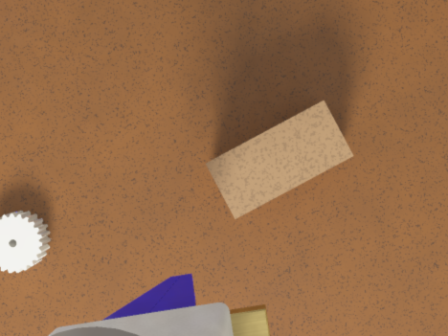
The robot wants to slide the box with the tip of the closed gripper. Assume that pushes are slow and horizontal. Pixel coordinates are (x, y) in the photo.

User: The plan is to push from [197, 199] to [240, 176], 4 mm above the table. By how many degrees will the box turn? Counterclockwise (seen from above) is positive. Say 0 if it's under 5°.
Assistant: 0
